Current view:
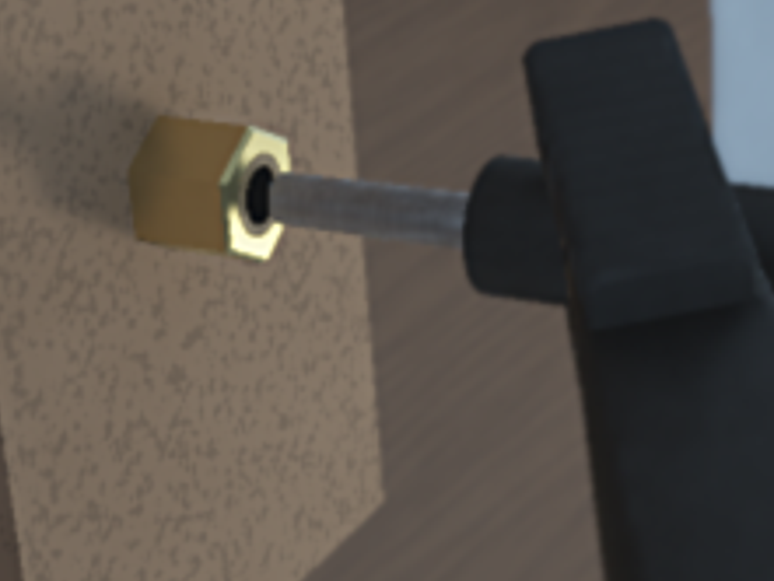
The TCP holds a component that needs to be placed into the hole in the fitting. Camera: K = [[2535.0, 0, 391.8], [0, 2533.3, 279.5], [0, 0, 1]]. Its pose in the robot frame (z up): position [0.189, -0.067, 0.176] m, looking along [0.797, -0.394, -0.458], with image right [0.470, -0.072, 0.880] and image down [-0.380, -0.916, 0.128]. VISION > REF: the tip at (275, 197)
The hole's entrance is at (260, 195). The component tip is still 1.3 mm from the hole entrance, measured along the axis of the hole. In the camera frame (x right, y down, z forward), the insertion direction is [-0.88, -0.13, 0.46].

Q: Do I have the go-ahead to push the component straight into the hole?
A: Yes. It's lined up and straight, so guide it straight in.

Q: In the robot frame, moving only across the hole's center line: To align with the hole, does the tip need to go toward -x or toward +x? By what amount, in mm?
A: 0.0 mm

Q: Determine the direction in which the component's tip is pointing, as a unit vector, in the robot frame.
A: [0.00, 0.00, -1.00]

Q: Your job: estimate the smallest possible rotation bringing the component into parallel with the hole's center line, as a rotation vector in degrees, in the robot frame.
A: [0, 0, 0]

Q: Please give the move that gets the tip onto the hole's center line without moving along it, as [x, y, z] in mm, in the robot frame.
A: [0.0, 0.0, 0.0]
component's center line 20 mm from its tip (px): (519, 228)
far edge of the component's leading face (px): (285, 198)
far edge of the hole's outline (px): (276, 197)
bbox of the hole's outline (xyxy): [244, 164, 276, 226]
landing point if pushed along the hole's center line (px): (260, 195)
